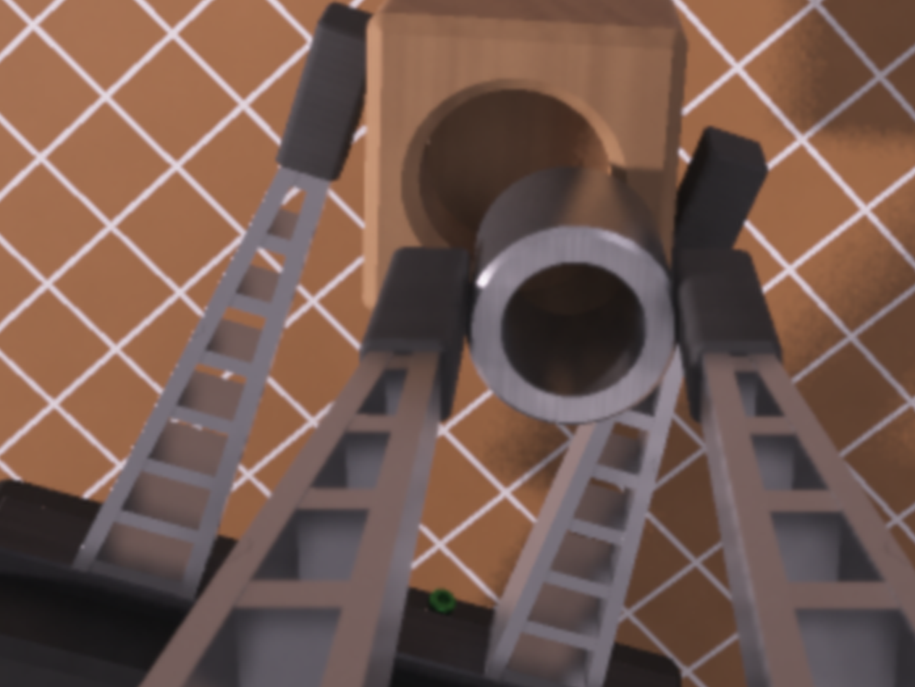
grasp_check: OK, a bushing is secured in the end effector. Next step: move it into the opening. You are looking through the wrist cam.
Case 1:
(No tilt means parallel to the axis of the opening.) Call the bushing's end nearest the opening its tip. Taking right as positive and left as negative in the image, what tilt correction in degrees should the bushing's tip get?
2°

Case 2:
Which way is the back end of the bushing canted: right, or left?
It's canted right.

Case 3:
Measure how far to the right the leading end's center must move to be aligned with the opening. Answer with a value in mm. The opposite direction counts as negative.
-7.6

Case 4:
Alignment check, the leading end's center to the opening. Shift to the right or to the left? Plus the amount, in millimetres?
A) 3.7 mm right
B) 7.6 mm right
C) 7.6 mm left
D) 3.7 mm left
C

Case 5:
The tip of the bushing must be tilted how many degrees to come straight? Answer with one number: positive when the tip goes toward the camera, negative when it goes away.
+2°

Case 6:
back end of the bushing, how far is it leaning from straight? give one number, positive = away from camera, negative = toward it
-2°

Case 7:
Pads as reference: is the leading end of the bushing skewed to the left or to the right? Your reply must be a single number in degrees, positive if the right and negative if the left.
-2

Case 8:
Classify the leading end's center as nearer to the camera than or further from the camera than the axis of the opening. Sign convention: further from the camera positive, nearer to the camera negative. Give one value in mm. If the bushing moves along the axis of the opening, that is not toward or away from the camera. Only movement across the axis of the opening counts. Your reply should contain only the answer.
8.5

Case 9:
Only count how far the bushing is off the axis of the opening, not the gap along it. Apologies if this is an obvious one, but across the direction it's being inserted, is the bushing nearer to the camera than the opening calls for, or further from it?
further
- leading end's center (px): (569,255)
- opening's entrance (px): (514,187)
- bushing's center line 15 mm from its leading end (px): (572,307)
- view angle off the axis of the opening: 22°
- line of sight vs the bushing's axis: 23°
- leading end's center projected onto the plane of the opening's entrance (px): (569,253)
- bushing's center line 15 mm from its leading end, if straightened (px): (568,310)
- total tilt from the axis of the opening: 2°
